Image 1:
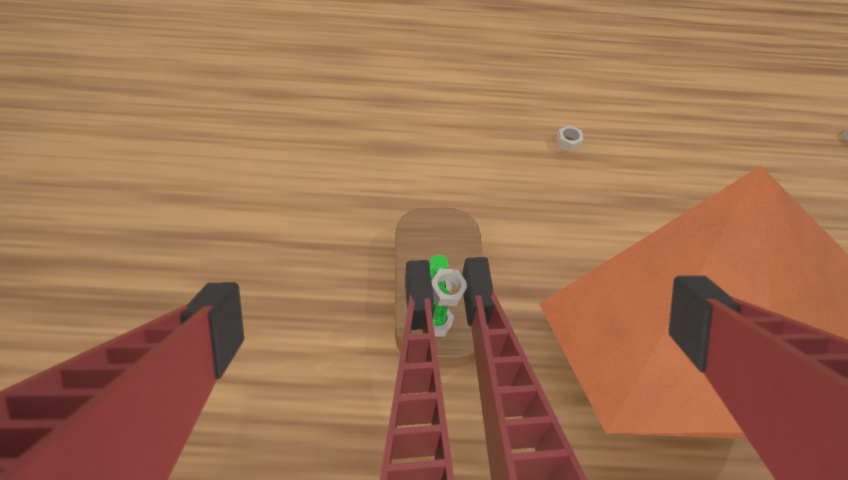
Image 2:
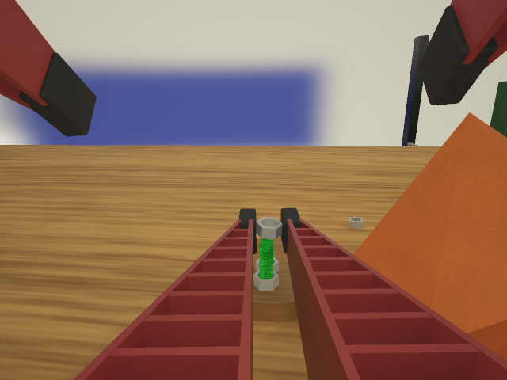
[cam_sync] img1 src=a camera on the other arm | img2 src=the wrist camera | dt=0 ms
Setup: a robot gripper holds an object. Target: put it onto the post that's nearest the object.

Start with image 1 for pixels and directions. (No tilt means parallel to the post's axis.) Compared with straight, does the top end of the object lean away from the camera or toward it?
toward
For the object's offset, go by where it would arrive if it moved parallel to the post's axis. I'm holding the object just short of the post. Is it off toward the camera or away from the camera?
It's off toward the camera.
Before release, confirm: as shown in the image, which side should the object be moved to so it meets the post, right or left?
Left
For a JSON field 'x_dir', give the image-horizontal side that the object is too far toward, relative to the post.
right
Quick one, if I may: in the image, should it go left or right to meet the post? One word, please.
left
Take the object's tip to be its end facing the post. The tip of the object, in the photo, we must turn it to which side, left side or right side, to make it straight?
right
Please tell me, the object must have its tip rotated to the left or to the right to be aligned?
To the right.
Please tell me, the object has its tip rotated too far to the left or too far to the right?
Too far to the left.
